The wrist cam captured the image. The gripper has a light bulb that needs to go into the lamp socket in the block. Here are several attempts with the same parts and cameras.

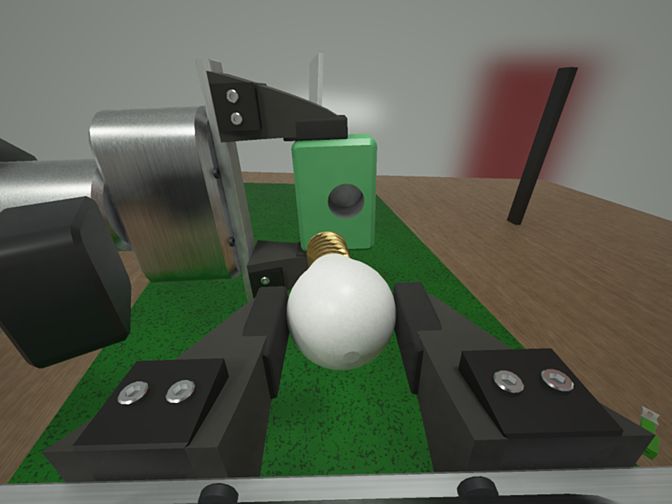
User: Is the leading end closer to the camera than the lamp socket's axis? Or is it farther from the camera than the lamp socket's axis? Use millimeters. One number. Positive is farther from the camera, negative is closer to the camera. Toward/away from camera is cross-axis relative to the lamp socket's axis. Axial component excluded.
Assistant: 10.2
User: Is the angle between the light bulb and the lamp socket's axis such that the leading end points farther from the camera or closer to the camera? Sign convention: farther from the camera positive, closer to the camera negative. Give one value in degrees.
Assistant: -6
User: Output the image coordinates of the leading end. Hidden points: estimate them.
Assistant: [326, 247]
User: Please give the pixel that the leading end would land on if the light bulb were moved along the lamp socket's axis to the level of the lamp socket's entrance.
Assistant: [327, 221]
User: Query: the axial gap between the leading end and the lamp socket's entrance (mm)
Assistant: 27.7 mm

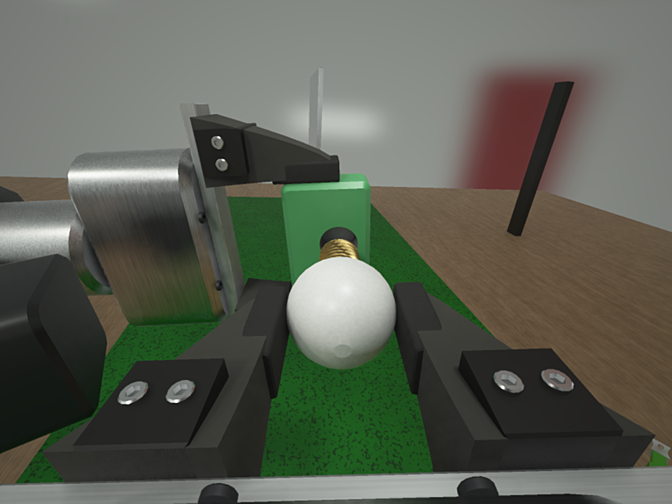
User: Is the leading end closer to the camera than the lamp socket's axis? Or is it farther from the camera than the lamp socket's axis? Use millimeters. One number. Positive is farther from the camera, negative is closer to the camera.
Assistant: 0.0
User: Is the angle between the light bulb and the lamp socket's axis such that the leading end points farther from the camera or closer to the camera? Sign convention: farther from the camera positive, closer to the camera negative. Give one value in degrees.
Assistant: 0
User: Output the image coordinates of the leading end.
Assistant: [339, 256]
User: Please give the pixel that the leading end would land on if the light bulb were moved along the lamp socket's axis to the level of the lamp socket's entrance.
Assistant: [338, 244]
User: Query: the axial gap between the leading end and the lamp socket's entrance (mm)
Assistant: 11.4 mm

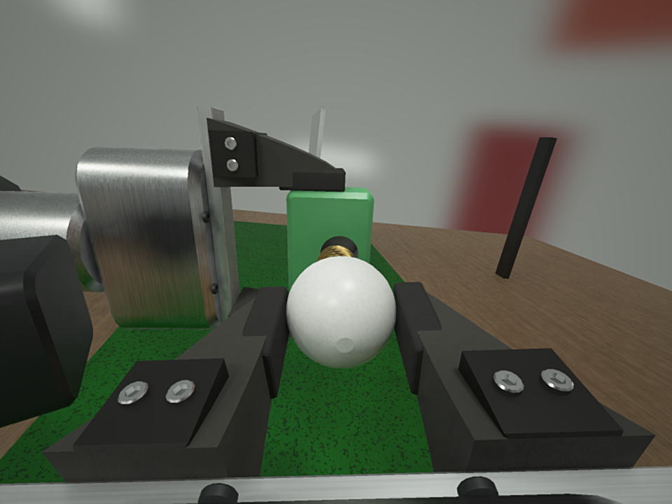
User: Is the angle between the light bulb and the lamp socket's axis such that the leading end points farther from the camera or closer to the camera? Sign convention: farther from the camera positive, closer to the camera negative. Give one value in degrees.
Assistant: -1
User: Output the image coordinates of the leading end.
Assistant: [335, 263]
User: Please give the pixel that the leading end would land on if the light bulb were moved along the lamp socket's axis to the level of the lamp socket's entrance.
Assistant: [335, 254]
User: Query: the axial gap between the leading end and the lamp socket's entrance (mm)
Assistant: 10.4 mm

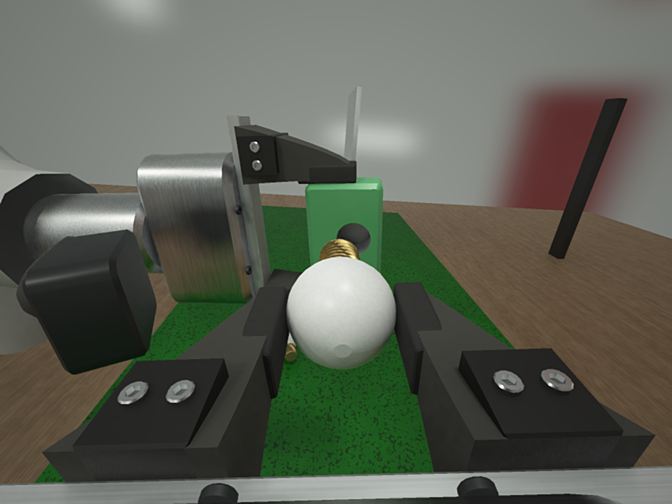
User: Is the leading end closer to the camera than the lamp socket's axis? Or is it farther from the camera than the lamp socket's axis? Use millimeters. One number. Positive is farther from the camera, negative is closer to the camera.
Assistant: -2.8
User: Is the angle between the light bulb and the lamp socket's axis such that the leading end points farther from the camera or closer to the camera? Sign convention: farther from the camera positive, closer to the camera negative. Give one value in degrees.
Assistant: -2
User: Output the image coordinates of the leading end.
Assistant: [339, 256]
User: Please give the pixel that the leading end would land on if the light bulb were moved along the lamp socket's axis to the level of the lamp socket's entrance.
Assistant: [344, 232]
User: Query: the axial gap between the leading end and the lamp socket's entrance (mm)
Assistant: 29.1 mm

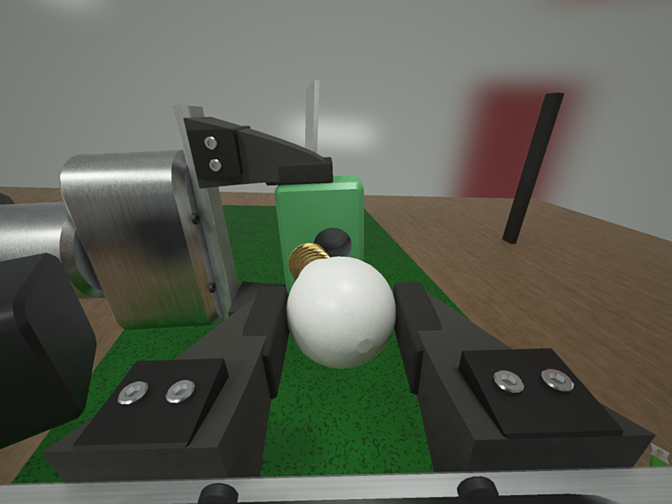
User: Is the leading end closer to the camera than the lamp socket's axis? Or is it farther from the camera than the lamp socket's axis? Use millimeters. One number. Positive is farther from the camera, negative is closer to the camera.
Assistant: 1.6
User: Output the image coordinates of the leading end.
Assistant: [307, 260]
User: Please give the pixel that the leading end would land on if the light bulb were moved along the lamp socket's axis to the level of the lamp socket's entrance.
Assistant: [309, 247]
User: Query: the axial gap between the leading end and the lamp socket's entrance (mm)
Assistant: 13.4 mm
